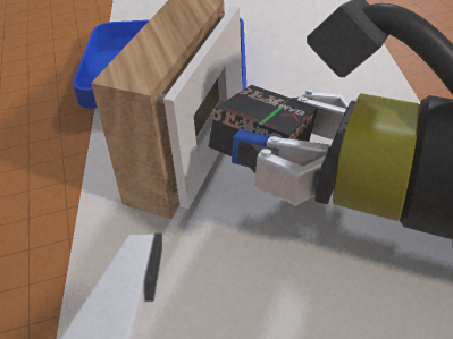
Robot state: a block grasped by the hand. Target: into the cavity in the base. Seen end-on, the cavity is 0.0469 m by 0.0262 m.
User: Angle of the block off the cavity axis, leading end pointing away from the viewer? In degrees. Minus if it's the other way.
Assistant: 4
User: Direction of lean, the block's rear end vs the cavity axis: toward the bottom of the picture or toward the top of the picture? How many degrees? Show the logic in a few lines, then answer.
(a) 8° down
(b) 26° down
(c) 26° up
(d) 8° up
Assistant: Leading end at [230, 114]
30 mm back along its center line: [279, 132]
If it were straight, that would be at [282, 125]
The difference has a component of 8.0 px toward the bottom of the picture
At about 1.85 px/mm, that's 8.0 / 1.85 = 4.3 mm
Its rear end leans asin(4.3 / 30) = 8° that way, so its leading end points toward the top of the picture
=> a
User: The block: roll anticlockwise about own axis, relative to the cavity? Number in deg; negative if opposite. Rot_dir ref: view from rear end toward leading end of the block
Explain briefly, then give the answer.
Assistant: Across its leading end, its midline runs from [226, 131] to [233, 95]
Matched to the cavity, that would run from [229, 128] to [230, 98]
So it's rolled about 19° clockwise
=> -19
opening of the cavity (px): [211, 107]
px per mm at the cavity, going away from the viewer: 0.6
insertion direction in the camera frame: [-0.91, -0.18, 0.38]
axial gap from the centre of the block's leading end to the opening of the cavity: 11.5 mm
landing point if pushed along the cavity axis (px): [211, 110]
